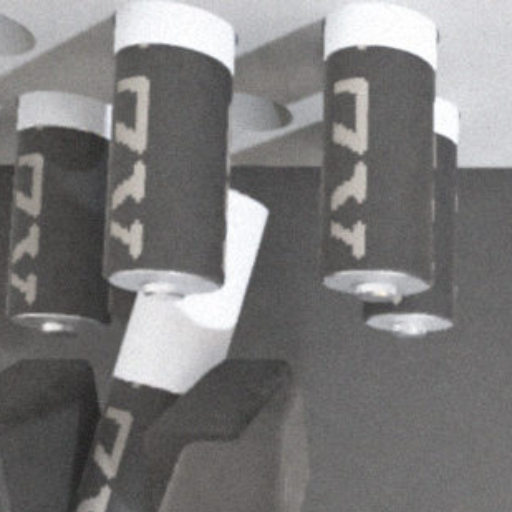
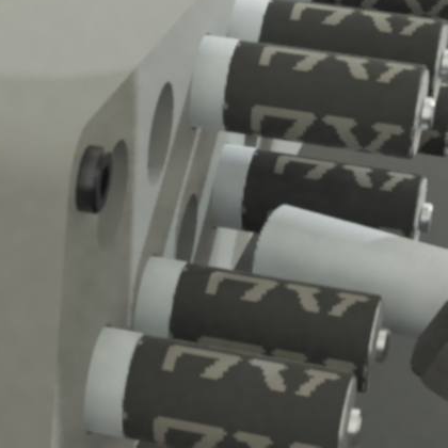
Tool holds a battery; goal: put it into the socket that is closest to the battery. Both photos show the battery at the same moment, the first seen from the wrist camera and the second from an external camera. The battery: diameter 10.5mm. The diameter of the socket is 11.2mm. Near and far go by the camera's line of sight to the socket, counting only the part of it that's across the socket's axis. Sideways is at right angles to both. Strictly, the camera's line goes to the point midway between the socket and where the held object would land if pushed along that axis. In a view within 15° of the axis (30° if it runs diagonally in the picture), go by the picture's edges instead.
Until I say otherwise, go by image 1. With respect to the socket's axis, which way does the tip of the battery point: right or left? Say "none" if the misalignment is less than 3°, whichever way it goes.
Right

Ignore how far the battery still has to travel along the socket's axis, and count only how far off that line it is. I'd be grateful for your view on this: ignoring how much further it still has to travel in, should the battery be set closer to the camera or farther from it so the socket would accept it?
farther

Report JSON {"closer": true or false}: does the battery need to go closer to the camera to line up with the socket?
{"closer": false}

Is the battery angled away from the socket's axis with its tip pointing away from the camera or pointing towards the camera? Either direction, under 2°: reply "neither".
Towards

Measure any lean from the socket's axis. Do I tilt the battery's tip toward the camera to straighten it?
No.

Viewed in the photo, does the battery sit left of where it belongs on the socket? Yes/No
Yes

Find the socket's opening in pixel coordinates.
(242, 112)

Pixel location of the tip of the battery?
(222, 194)

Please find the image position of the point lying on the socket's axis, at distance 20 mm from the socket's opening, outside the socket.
(236, 282)

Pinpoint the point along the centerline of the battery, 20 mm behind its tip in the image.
(170, 364)

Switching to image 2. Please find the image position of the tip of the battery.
(271, 248)

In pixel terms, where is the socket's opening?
(186, 240)

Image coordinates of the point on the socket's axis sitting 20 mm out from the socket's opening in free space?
(357, 268)

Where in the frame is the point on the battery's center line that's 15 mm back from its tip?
(393, 283)

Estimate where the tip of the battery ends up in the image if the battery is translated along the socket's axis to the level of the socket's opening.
(184, 234)

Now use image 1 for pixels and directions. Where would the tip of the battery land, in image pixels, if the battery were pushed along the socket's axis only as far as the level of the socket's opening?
(225, 107)
